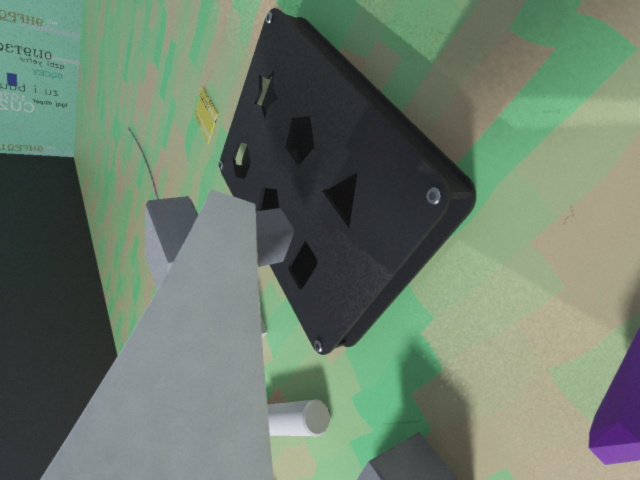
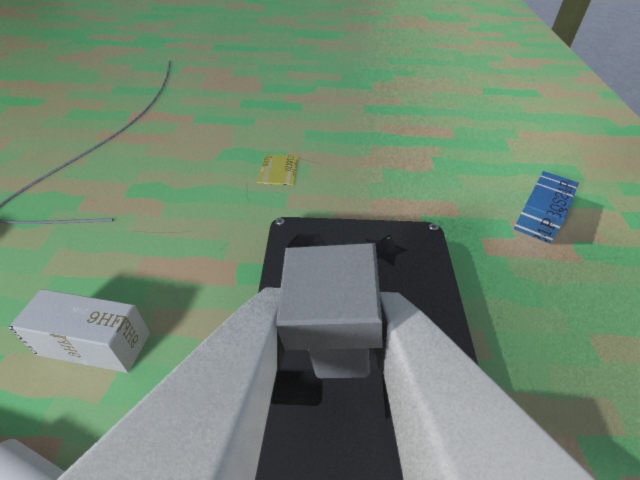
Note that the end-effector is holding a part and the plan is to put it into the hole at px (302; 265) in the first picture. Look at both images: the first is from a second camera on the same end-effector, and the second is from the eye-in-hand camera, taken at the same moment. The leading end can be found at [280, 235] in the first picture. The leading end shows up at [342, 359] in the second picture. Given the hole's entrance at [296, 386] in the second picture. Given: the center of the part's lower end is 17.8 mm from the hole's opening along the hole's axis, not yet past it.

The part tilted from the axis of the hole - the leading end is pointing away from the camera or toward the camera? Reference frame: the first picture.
toward

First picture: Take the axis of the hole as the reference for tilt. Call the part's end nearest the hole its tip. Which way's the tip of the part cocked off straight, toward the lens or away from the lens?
Toward

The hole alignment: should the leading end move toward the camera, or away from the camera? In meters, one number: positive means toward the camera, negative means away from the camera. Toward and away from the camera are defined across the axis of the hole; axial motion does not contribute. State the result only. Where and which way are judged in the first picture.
-0.012

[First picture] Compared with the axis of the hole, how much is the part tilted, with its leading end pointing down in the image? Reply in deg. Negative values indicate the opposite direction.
-6
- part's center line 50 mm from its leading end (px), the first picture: [157, 258]
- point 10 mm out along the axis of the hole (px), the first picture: [284, 267]
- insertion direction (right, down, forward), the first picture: [0.78, -0.06, 0.62]
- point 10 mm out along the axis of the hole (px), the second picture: [295, 375]
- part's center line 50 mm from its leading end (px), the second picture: [329, 281]
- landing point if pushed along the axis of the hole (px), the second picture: [339, 380]
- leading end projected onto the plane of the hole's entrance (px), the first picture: [314, 233]

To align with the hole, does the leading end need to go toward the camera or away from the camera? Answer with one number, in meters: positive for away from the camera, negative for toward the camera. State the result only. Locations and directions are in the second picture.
-0.003
